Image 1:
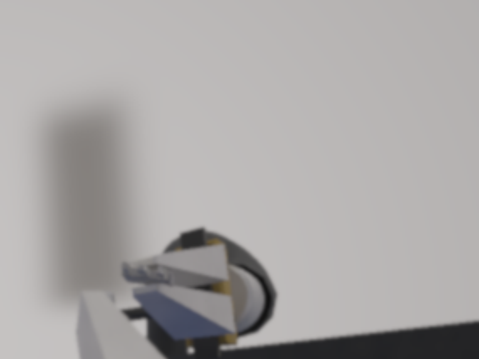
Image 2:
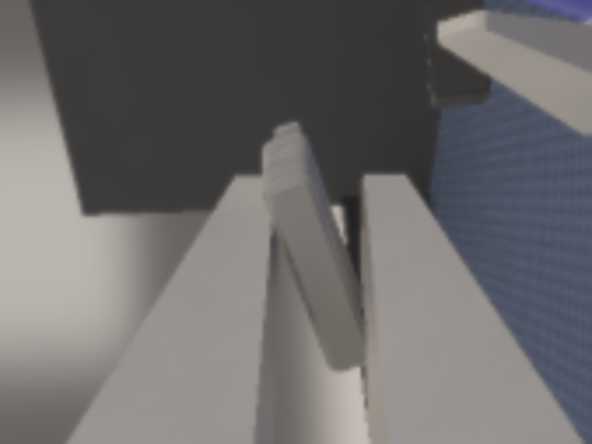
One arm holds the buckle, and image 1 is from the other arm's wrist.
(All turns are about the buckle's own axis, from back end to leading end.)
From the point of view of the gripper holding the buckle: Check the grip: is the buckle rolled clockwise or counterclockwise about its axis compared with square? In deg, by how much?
18° counterclockwise
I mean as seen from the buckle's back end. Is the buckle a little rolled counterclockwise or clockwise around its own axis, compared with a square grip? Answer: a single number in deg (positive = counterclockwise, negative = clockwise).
18
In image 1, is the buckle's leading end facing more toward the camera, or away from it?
Toward
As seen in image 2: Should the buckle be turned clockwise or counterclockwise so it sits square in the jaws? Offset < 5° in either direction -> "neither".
Clockwise
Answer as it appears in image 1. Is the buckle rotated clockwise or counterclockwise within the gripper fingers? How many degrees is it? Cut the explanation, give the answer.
18° clockwise
